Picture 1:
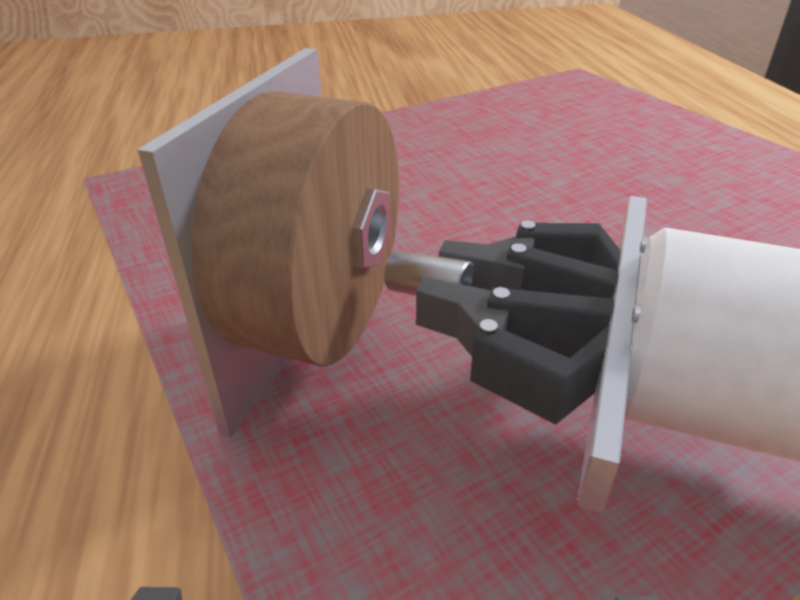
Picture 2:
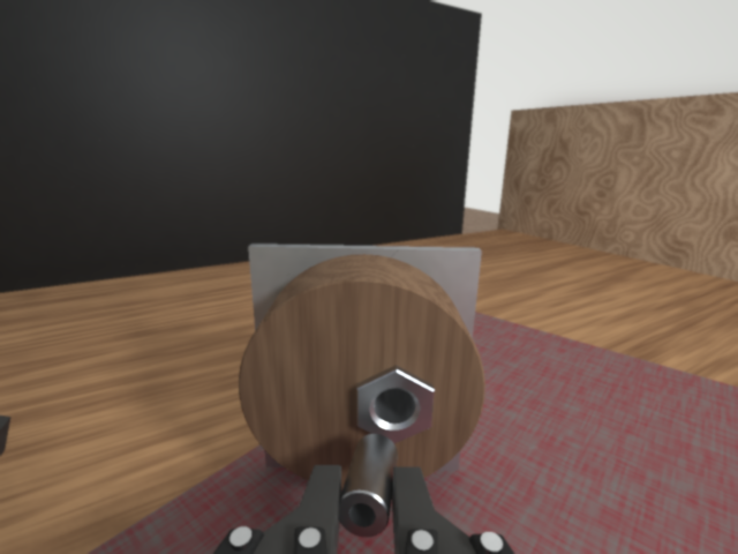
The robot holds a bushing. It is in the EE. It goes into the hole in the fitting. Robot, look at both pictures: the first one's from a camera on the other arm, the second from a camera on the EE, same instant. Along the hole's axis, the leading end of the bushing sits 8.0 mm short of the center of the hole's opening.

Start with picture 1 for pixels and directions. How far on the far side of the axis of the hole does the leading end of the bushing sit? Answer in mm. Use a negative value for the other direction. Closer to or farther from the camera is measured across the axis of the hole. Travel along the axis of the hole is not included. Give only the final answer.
1.4
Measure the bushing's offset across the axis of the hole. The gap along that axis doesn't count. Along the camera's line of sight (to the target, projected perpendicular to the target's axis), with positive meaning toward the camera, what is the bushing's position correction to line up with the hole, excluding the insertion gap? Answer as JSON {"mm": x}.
{"mm": 1.4}
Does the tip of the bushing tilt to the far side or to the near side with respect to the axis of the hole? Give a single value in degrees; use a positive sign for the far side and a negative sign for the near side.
11.5
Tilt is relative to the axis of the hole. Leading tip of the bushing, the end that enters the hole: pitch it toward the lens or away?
Toward the lens
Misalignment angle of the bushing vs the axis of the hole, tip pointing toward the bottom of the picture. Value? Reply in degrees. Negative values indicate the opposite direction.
1.3
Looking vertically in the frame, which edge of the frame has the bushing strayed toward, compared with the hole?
The bottom edge
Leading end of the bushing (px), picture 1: [394, 270]
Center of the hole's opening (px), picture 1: [377, 229]
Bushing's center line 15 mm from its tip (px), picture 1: [435, 277]
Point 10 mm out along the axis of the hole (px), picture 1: [406, 234]
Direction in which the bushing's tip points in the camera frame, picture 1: [-0.87, -0.18, 0.47]
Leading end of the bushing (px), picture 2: [376, 453]
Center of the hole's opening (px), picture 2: [394, 409]
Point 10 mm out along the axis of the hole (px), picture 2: [396, 429]
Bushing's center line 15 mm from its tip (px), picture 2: [369, 485]
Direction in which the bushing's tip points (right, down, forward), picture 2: [0.16, -0.17, 0.97]
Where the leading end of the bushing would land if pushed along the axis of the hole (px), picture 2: [376, 436]
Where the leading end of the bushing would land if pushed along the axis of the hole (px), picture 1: [372, 265]
